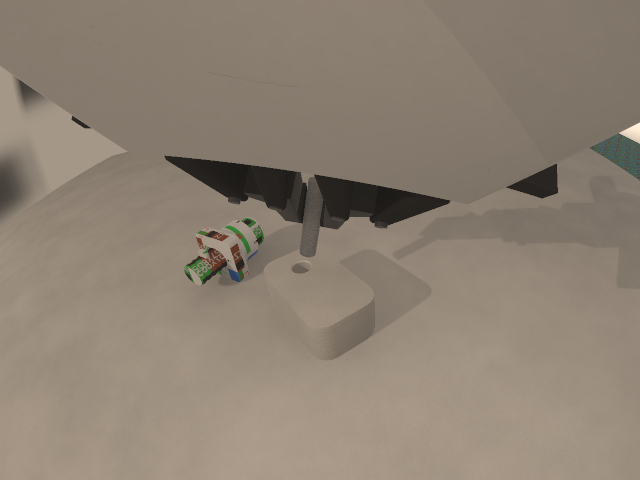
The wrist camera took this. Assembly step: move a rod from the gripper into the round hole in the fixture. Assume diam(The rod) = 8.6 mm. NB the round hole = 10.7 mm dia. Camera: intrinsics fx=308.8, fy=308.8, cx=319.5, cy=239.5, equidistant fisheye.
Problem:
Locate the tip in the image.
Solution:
[307, 252]
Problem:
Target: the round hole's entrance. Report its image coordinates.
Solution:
[301, 266]
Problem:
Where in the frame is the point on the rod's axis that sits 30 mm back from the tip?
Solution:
[314, 201]
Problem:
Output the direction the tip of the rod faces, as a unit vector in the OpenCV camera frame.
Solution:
[-0.13, 0.83, 0.55]
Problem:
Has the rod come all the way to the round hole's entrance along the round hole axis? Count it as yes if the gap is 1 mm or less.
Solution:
No
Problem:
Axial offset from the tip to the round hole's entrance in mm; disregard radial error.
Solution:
12 mm
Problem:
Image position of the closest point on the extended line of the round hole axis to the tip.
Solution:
[298, 249]
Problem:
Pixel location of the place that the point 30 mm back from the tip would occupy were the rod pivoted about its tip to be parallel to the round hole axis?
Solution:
[299, 200]
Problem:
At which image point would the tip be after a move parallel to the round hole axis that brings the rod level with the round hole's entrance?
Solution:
[310, 269]
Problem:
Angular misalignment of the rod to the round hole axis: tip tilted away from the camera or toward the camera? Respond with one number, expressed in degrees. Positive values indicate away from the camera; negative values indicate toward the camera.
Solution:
3
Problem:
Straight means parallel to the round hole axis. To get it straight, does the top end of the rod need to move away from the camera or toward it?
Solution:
Away
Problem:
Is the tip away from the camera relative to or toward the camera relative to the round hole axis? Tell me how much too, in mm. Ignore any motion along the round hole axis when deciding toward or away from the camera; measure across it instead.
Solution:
Toward, 4 mm
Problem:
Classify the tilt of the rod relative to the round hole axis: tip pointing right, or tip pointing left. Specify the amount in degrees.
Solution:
Left, 14°
